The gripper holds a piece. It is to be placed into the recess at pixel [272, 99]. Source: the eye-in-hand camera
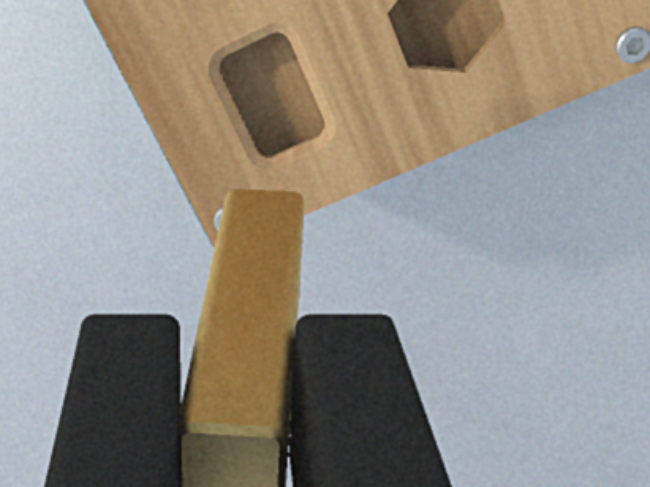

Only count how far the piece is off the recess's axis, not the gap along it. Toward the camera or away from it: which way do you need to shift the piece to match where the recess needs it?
Toward

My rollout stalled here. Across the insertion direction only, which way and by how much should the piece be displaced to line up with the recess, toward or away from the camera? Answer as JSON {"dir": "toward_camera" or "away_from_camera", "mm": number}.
{"dir": "toward_camera", "mm": 13}

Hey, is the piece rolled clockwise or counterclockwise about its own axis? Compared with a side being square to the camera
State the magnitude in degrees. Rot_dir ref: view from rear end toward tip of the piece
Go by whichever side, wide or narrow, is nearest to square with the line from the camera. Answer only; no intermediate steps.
counterclockwise, 5°

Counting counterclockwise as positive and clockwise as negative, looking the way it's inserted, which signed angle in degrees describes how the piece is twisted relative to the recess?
-26°

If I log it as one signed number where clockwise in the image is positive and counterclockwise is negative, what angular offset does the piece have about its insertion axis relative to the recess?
26°

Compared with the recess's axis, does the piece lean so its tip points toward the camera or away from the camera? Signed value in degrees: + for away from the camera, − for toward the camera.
-3

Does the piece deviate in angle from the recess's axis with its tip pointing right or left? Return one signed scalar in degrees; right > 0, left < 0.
3

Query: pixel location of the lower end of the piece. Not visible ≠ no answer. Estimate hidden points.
(263, 244)

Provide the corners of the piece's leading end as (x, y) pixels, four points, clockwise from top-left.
(230, 191), (299, 194), (294, 294), (229, 291)

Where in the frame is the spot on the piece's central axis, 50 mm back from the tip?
(237, 435)

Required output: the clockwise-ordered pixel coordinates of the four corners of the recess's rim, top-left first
(214, 63), (284, 29), (329, 134), (262, 164)

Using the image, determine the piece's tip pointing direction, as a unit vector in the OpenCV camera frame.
[0.11, -0.59, 0.80]

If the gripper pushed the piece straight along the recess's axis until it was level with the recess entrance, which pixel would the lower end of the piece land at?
(264, 165)
